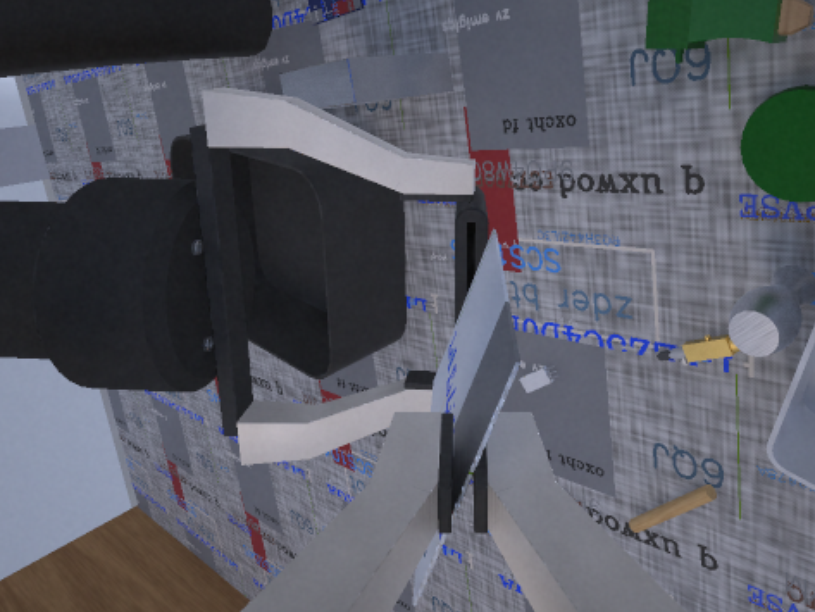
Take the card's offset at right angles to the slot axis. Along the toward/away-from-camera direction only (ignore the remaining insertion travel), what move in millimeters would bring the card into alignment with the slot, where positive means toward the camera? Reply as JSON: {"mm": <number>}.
{"mm": -2}
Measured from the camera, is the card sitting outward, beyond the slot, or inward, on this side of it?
Inward
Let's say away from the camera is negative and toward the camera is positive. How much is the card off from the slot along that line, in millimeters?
+2 mm
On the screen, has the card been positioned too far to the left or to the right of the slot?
It has been positioned too far to the left.
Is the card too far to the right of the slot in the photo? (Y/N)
N
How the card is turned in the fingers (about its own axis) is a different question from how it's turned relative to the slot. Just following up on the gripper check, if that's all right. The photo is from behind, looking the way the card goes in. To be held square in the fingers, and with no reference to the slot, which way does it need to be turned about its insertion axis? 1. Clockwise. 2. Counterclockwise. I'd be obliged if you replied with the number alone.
2
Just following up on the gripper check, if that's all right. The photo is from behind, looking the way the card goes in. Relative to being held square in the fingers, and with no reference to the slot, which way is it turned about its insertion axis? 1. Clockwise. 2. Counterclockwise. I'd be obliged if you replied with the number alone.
1
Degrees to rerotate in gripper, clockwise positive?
-20°
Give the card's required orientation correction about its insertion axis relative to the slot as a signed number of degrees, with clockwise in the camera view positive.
-20°
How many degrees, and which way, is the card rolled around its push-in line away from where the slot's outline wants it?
20° clockwise.
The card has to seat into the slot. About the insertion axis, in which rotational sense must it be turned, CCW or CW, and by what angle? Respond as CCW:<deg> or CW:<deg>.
CCW:20
